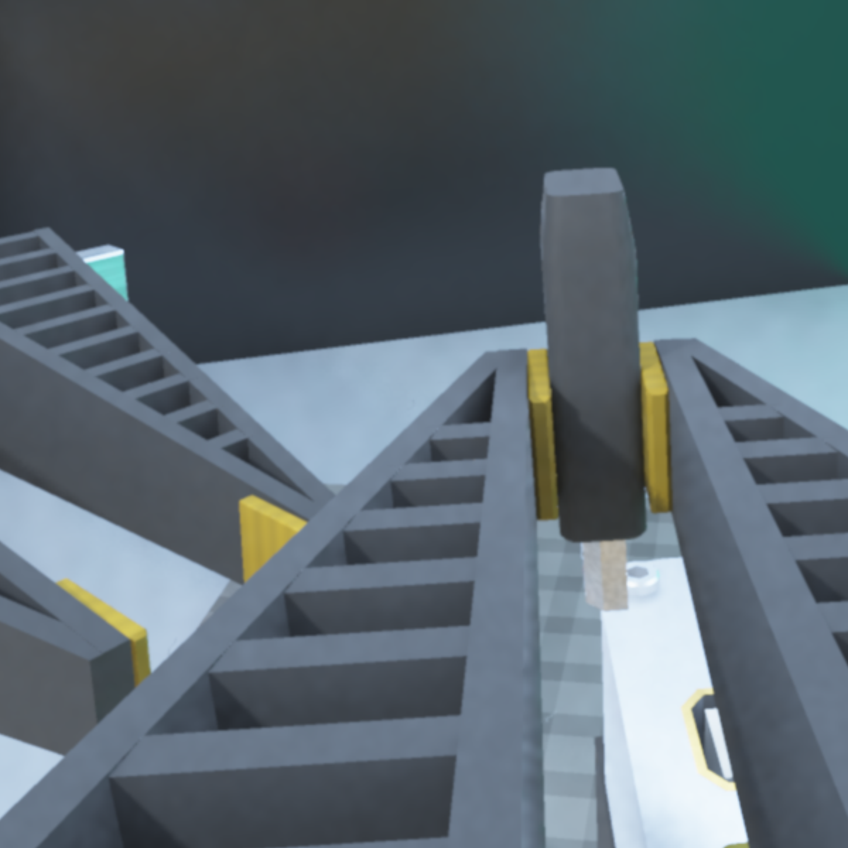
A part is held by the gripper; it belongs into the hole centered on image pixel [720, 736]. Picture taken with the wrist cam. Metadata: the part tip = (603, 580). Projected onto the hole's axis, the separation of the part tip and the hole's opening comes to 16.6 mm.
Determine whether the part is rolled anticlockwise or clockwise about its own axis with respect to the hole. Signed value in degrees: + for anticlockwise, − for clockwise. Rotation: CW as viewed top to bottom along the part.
-3

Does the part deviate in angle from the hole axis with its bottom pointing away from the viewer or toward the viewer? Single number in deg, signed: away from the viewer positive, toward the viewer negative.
-4

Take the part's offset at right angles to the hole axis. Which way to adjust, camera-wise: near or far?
Near.

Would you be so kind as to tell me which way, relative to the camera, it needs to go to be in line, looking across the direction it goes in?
Toward the camera

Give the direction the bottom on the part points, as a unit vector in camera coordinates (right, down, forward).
[0.06, 0.95, 0.32]

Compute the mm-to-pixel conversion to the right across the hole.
8.9

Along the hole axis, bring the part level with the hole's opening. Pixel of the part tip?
(606, 698)

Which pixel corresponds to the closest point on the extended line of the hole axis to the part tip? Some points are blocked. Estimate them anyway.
(723, 614)

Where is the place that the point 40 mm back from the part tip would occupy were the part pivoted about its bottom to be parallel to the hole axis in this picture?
(596, 242)
